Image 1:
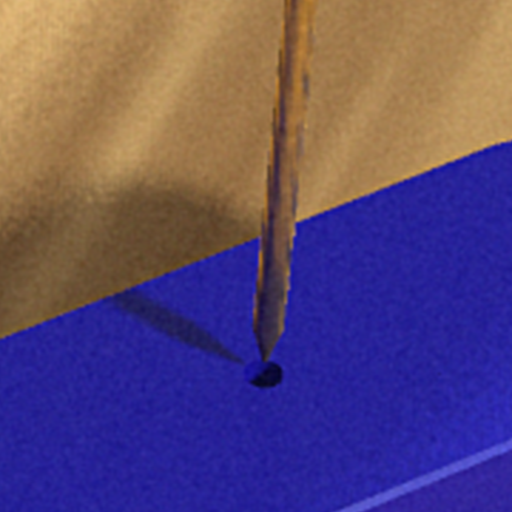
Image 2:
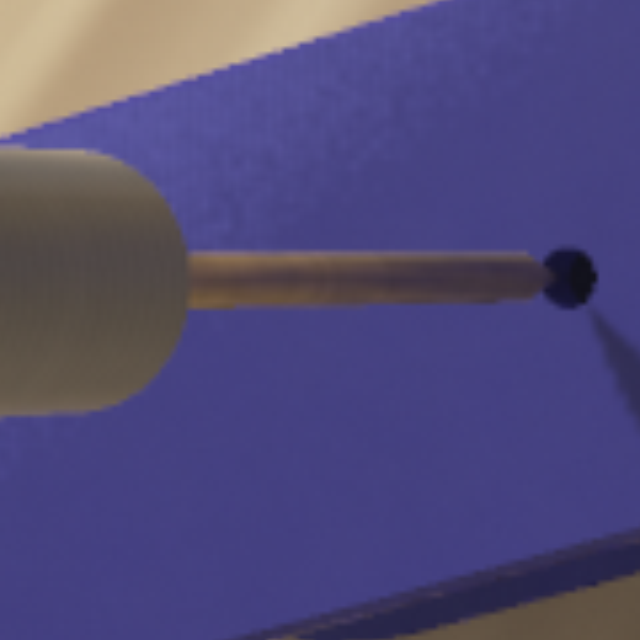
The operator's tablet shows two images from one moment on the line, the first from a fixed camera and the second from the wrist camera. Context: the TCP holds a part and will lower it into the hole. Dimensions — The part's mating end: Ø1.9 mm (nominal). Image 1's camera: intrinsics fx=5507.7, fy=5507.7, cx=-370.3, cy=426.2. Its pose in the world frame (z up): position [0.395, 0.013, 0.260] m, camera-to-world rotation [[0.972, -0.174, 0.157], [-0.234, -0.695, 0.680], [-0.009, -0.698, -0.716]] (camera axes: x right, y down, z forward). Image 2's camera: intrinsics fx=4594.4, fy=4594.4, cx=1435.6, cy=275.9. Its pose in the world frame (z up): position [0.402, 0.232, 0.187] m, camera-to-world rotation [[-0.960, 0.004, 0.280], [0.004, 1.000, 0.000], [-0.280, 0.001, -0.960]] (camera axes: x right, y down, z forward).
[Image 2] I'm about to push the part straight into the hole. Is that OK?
Yes. It's lined up and straight, so slide it straight in.
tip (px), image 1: (264, 360)
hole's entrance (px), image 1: (263, 373)
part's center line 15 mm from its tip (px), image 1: (283, 177)
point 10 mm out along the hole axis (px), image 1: (275, 254)
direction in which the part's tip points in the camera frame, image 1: [0.01, 0.70, 0.71]
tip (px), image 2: (554, 277)
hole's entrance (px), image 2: (568, 278)
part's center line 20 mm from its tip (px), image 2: (286, 279)
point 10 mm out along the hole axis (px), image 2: (443, 278)
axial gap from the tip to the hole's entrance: 1 mm
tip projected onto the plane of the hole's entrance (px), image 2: (568, 277)
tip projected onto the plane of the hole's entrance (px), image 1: (263, 374)
